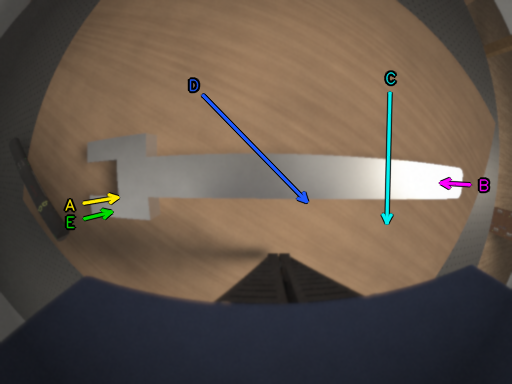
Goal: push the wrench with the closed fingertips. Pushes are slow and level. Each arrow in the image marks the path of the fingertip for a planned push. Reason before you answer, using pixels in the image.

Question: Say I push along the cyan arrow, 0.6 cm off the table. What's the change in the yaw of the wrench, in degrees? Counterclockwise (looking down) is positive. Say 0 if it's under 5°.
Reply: Center of mass: (274, 175)
Path: (389, 92) to (386, 222)
Looking along the push, its line passes 6.9 cm left of the center of mass.
Pushing on the left turns it clockwise.
Answer: -17
